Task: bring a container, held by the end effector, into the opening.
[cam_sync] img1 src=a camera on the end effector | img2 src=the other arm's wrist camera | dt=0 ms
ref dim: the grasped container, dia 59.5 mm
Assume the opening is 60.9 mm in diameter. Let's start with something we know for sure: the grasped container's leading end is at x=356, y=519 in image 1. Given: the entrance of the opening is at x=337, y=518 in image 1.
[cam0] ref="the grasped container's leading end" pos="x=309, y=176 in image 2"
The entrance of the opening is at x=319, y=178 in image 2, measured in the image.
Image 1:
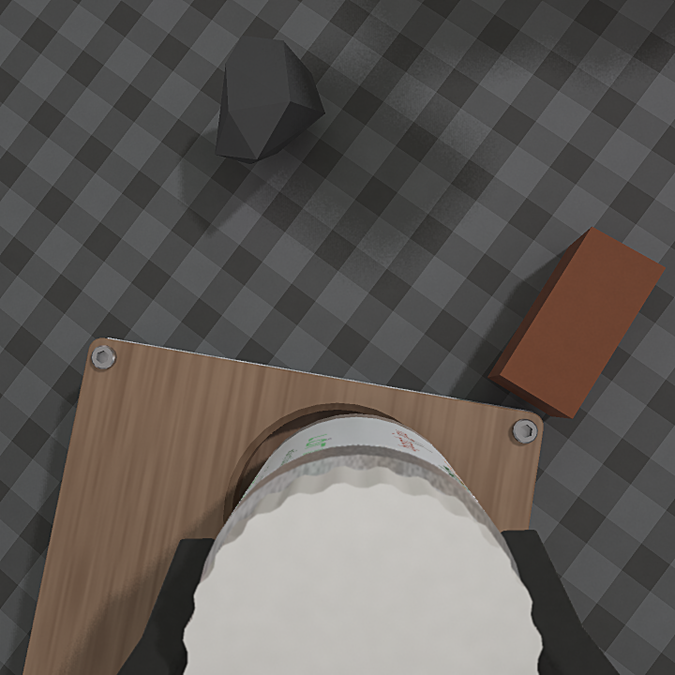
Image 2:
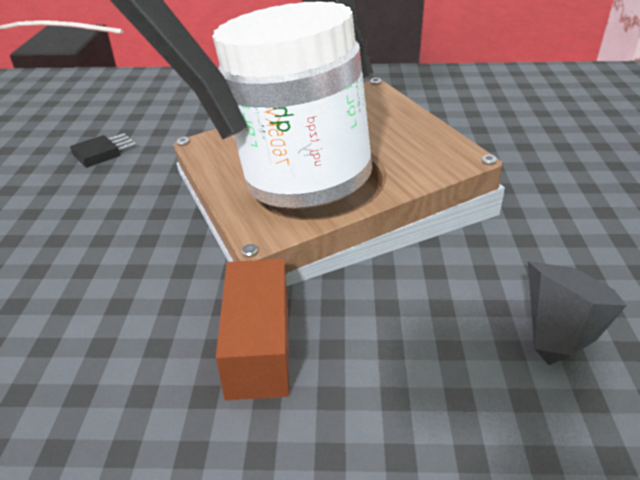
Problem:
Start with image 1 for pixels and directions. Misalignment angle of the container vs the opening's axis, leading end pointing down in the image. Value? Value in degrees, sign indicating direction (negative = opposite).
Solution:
-5

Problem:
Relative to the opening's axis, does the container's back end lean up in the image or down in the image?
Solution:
Down
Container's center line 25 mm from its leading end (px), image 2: x=301, y=128
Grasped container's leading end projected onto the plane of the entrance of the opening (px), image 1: x=356, y=517
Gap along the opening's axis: 4 mm
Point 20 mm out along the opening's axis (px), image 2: x=314, y=142
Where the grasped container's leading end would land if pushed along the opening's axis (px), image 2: x=310, y=183
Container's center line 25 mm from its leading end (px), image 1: x=357, y=552
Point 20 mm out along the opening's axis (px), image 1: x=336, y=535
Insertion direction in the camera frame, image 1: [0.02, 0.07, 1.00]
